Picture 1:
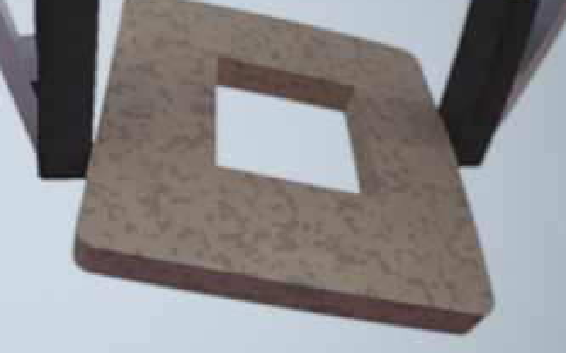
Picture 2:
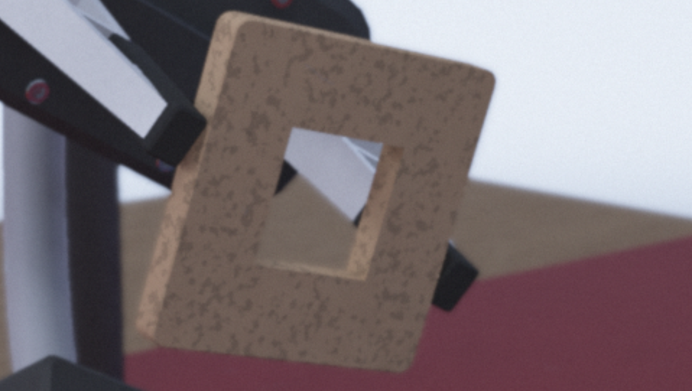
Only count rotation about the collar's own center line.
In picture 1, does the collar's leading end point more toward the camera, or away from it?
away
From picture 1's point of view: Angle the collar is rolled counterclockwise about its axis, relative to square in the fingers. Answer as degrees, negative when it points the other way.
-15
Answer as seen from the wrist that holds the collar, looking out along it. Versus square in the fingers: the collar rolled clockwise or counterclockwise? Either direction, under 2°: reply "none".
clockwise
